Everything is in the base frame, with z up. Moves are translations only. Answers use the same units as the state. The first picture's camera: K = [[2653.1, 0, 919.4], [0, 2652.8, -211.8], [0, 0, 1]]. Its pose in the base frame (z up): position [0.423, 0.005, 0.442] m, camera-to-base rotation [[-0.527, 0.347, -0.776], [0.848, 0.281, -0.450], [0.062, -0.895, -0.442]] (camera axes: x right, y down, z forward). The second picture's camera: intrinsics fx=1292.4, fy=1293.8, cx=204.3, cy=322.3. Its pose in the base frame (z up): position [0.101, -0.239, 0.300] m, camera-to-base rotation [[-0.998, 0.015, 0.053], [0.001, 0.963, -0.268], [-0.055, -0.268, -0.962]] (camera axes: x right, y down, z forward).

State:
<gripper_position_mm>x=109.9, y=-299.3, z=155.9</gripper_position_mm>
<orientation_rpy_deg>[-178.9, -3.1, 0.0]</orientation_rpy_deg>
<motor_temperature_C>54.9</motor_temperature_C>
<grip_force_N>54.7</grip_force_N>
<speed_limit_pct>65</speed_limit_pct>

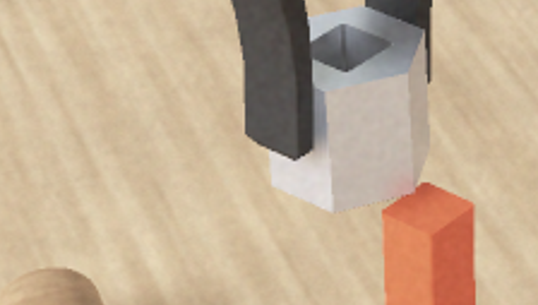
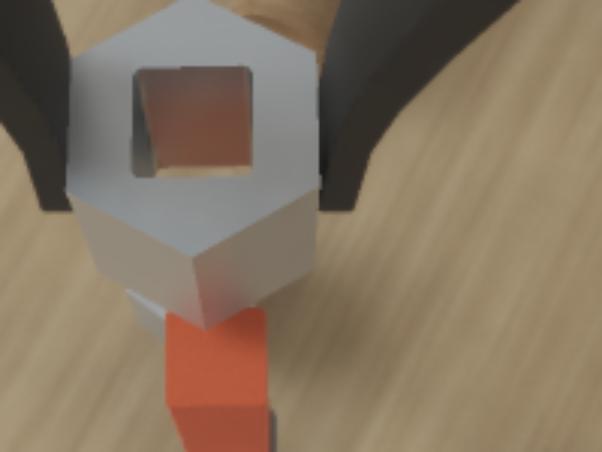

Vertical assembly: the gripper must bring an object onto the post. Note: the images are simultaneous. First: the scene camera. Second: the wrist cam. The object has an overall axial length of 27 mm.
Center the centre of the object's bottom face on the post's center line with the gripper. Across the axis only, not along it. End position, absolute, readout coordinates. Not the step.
x=108.8, y=-281.2, z=155.9
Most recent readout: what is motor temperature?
54.9 C
